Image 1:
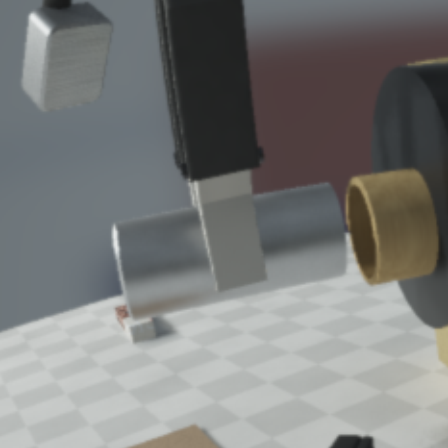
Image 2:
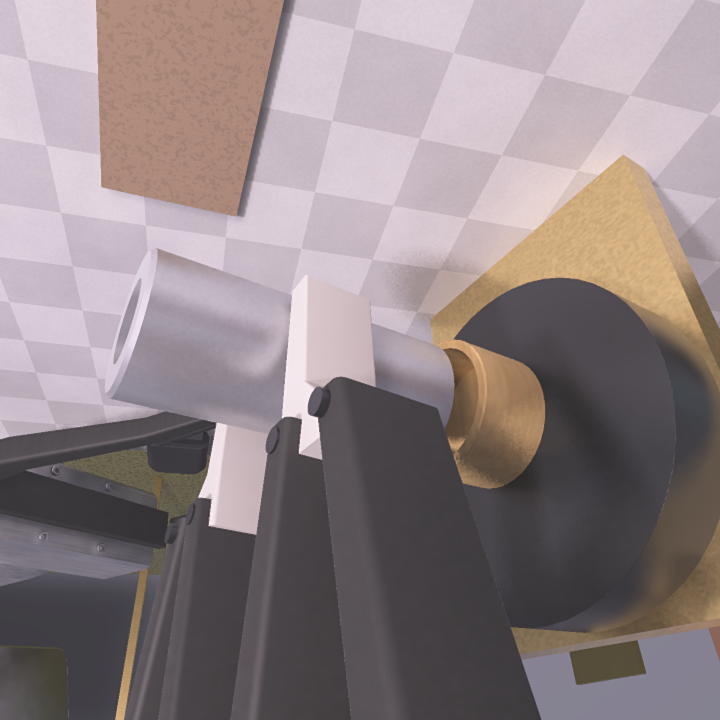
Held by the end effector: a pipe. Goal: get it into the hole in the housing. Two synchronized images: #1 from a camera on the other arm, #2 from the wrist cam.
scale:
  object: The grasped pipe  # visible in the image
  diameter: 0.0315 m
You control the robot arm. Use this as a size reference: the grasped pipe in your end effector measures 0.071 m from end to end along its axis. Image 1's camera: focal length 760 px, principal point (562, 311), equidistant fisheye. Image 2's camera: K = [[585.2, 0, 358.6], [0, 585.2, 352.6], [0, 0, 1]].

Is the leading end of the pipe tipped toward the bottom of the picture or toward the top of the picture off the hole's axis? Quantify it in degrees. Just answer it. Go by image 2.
Up, 0.2 deg
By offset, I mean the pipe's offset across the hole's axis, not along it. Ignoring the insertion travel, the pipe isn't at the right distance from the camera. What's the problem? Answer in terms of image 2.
It's too close to the camera.
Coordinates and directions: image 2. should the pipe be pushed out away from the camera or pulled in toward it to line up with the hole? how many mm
pushed out away from the camera, 2.3 mm
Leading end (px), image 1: (333, 229)
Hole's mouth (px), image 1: (361, 232)
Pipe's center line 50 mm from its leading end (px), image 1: (186, 258)
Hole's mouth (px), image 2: (437, 405)
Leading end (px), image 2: (414, 402)
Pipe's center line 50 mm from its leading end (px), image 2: (228, 349)
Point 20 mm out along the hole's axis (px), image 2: (374, 387)
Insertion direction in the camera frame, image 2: [0.85, 0.27, 0.46]
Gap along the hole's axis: 8.9 mm
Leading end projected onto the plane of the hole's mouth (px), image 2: (441, 410)
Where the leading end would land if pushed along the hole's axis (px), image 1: (359, 225)
